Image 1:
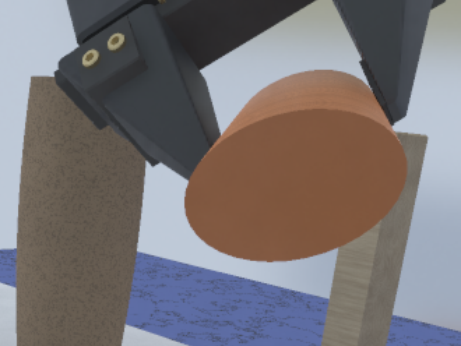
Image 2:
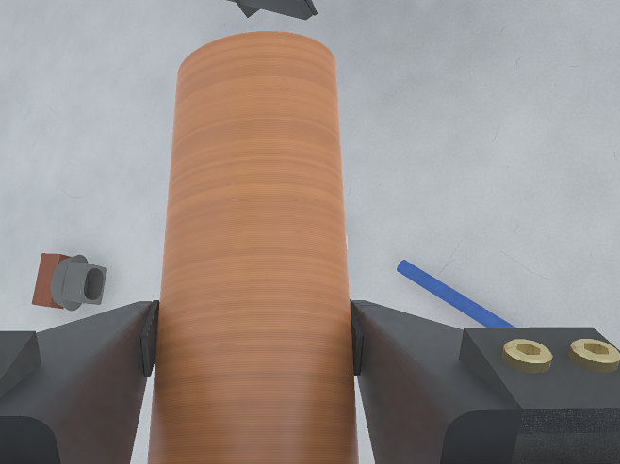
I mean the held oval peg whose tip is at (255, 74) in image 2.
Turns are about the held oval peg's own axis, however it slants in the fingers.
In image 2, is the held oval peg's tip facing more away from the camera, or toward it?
away
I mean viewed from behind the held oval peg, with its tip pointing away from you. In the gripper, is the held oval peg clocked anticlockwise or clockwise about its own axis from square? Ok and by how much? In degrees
anticlockwise, 14°
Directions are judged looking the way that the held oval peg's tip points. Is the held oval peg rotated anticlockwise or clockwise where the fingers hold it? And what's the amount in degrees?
anticlockwise, 14°
